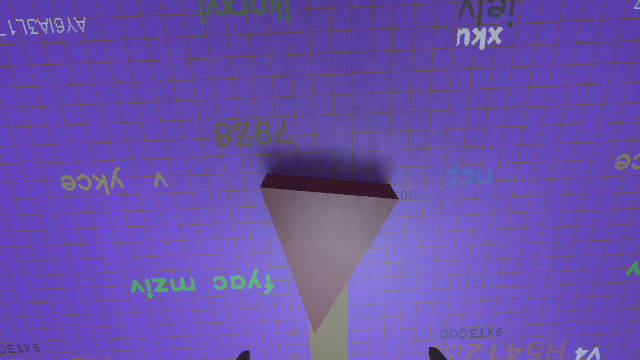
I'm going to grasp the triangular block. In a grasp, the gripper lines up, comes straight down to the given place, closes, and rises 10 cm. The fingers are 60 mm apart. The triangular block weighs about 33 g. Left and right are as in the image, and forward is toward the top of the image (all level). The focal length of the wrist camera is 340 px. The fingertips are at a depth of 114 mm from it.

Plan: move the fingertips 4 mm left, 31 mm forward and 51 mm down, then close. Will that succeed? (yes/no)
yes

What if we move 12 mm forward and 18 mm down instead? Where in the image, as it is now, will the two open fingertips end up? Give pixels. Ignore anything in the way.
(256, 290) and (417, 287)

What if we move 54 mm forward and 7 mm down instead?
(243, 197) and (439, 193)

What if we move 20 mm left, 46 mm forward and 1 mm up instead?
(169, 233) and (376, 229)

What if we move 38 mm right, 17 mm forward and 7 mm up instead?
(366, 326) and (565, 322)
